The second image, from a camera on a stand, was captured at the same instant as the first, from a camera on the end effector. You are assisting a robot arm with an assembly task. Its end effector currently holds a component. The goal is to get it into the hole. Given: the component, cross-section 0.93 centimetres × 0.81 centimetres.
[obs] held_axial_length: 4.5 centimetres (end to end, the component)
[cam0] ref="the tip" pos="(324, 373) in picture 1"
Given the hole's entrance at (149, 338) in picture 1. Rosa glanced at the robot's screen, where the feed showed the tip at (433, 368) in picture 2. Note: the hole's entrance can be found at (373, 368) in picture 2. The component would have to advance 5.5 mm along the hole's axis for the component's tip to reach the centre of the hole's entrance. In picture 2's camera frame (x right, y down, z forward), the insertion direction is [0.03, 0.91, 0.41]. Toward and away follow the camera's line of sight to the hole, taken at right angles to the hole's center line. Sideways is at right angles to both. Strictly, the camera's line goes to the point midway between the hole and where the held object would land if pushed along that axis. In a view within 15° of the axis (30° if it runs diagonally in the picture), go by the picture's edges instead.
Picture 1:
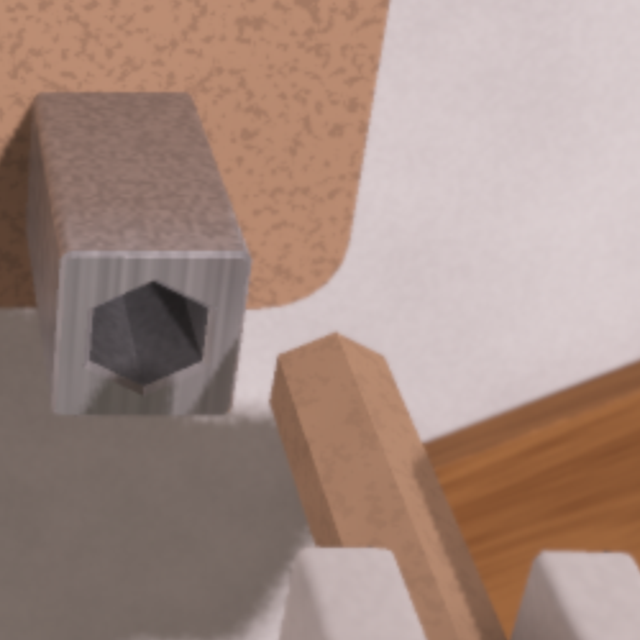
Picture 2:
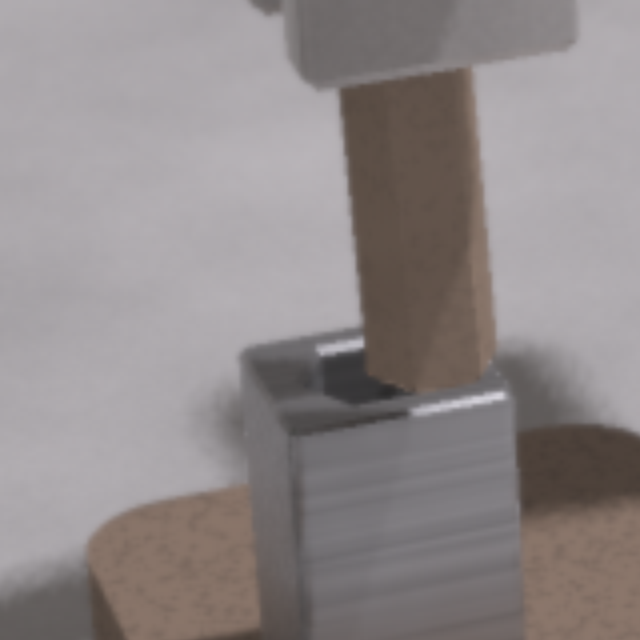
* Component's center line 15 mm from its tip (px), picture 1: (379, 521)
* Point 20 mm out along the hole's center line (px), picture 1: (193, 521)
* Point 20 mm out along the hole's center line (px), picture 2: (356, 112)
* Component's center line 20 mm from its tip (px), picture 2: (408, 103)
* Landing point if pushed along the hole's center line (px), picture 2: (438, 439)
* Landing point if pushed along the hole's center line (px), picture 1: (306, 328)
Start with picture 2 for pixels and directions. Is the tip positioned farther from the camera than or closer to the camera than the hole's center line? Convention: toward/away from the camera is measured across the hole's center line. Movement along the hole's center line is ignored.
Closer
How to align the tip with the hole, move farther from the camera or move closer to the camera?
Farther
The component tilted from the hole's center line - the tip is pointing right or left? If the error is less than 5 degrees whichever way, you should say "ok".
ok
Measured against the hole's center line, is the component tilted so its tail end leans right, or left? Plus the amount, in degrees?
Left, 2 degrees
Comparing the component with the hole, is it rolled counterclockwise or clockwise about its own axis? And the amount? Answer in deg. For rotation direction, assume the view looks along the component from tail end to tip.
Clockwise, 1 degree
